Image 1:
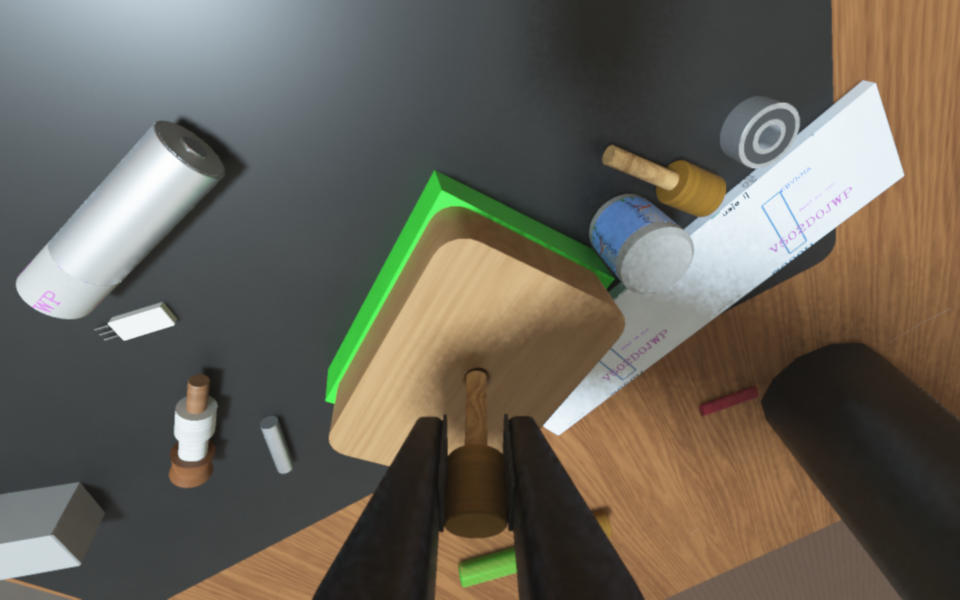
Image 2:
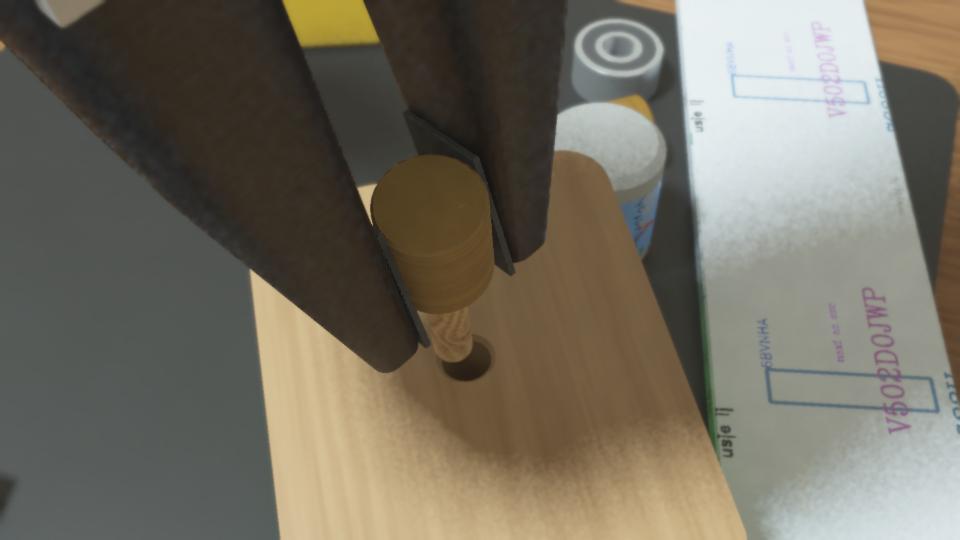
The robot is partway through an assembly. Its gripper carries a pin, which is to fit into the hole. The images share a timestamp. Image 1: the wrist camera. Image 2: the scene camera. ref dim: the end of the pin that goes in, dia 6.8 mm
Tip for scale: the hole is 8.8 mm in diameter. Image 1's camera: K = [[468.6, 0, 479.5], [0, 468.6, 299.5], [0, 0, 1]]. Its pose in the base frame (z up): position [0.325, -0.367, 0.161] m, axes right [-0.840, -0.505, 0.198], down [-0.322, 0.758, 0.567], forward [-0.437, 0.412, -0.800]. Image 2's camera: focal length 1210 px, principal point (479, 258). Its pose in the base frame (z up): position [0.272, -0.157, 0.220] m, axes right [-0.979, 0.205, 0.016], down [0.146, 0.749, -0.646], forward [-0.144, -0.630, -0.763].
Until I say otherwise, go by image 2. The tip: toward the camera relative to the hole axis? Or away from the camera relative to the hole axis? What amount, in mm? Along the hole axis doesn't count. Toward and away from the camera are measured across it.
away, 2 mm
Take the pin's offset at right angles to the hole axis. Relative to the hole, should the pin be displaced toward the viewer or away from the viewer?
Toward the viewer
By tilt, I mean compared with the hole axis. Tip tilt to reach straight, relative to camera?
12° toward the camera.
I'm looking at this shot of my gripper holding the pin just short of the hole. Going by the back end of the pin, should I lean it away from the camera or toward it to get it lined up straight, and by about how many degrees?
Away from the camera, 12°
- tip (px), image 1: (476, 377)
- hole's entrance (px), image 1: (477, 378)
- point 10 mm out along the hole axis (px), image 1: (481, 399)
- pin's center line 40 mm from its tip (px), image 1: (475, 492)
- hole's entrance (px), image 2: (466, 357)
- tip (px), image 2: (453, 344)
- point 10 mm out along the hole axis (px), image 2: (462, 324)
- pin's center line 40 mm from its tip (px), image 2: (434, 234)
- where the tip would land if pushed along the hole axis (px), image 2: (453, 350)
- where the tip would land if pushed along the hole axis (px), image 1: (475, 373)
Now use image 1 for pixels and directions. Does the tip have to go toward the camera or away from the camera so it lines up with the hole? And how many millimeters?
away, 3 mm
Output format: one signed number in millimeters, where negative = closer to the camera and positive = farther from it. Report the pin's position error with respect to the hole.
-3
